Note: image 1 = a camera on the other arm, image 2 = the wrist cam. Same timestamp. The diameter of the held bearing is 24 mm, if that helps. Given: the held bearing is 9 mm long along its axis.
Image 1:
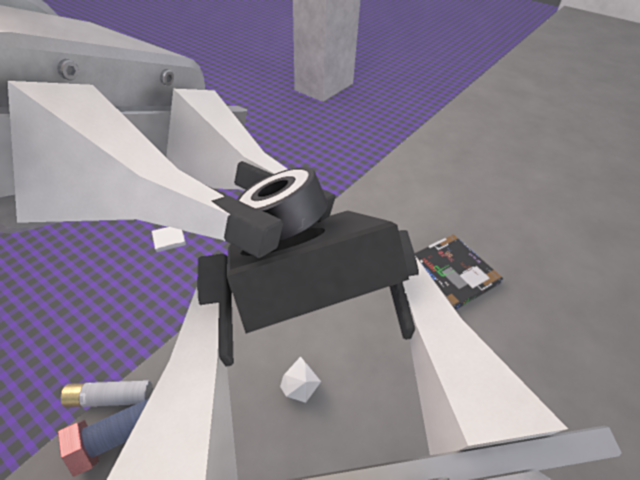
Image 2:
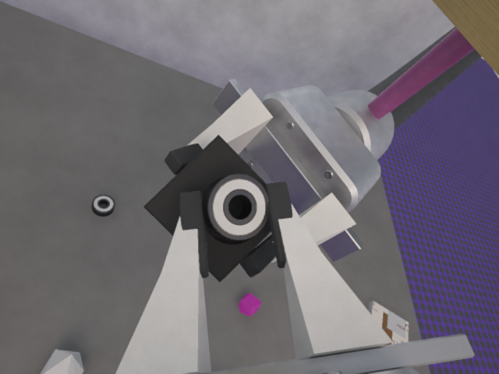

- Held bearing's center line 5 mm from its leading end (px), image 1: (279, 202)

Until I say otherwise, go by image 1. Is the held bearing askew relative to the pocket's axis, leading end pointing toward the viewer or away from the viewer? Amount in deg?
Away, 16°
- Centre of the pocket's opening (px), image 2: (233, 214)
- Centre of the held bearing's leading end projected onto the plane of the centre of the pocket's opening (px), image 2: (231, 206)
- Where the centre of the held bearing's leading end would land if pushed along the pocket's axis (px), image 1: (293, 238)
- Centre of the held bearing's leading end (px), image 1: (287, 217)
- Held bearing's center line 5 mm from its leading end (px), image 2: (236, 207)

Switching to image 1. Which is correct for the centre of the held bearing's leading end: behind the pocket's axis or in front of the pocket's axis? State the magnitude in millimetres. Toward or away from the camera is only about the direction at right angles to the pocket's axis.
In front, 2 mm

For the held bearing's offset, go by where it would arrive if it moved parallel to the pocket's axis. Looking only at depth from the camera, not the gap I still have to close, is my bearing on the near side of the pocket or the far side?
It's on the near side.

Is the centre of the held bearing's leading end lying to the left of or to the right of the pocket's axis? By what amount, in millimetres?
Right, 3 mm

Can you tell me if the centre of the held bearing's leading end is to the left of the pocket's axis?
No
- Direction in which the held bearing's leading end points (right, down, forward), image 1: [0.36, 0.80, 0.48]

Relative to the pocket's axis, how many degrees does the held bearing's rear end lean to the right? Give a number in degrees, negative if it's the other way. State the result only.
-10

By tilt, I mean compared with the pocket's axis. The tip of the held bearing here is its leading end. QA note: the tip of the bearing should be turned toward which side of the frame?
Left
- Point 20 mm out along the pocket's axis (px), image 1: (263, 171)
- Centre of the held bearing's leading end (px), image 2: (231, 206)
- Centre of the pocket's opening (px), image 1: (282, 240)
